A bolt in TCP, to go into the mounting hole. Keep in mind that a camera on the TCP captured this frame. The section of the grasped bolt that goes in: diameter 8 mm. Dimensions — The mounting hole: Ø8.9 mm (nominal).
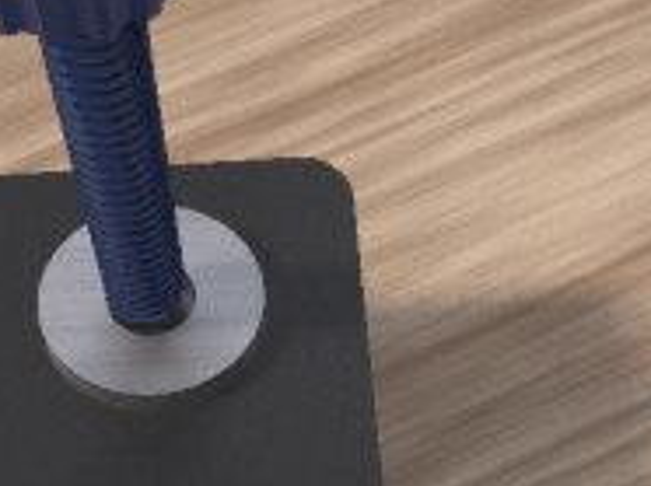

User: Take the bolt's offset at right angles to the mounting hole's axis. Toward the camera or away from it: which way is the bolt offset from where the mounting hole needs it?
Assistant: Toward

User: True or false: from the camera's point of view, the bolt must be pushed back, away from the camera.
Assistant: True

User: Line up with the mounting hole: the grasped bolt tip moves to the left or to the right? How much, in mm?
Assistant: Right, 0.4 mm

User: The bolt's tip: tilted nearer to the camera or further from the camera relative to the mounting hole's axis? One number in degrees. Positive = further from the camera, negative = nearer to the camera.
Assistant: 8

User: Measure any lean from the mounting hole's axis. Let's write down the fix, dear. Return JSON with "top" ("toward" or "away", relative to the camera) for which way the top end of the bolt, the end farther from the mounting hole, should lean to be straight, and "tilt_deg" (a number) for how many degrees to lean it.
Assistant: {"top": "away", "tilt_deg": 8}

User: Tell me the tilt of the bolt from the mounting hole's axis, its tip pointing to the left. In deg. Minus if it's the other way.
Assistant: -2

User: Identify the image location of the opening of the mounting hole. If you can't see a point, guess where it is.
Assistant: (150, 297)

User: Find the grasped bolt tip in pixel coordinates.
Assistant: (145, 286)

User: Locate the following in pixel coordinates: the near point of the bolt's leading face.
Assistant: (150, 322)

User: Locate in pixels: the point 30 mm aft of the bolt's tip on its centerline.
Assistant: (104, 89)

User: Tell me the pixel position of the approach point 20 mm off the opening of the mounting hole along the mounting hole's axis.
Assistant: (131, 152)

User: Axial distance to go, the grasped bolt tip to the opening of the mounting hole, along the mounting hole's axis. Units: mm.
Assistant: 2.9 mm

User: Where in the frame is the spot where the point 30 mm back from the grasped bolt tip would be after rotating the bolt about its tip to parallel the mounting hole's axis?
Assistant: (111, 41)

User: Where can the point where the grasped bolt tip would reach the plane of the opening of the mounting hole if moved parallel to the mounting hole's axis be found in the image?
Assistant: (148, 305)
